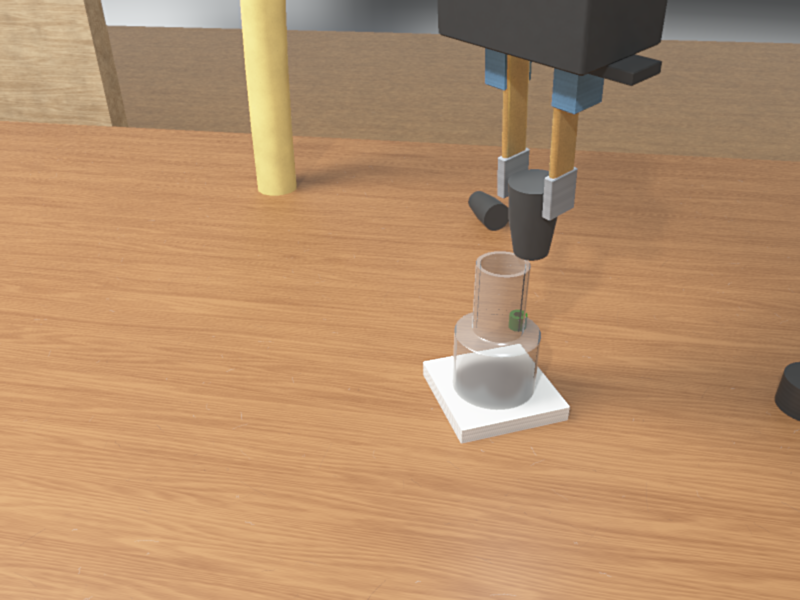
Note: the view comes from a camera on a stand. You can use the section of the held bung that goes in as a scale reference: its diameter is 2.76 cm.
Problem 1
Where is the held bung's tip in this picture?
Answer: [531, 250]
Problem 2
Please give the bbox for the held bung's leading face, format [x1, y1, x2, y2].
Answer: [513, 241, 549, 260]
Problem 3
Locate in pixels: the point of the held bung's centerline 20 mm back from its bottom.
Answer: [532, 221]
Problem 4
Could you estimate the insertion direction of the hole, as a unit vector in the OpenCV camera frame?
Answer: [0.01, 0.85, 0.53]
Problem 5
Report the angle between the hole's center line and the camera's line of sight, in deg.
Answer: 61.9
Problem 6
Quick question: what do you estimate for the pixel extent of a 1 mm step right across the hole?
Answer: 1.7
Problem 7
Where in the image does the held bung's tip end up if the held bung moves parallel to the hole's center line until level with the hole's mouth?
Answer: [529, 269]
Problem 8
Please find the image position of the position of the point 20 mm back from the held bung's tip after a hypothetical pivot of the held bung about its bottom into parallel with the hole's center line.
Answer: [534, 220]
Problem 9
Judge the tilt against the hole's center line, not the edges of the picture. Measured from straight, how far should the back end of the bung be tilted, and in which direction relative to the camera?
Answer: 6.4°, away from the camera
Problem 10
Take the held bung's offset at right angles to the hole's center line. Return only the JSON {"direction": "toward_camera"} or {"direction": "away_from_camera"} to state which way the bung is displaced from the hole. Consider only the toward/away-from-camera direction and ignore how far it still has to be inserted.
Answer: {"direction": "toward_camera"}
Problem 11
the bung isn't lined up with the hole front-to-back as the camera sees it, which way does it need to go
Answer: back, away from the camera
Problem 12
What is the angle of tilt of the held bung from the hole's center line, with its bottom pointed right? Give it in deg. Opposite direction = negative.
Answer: +2.6
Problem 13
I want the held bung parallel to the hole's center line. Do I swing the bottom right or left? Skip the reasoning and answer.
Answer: left
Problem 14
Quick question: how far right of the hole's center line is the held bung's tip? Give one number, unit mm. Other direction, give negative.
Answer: +15.7
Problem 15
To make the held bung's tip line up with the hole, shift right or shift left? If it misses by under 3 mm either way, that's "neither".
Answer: left
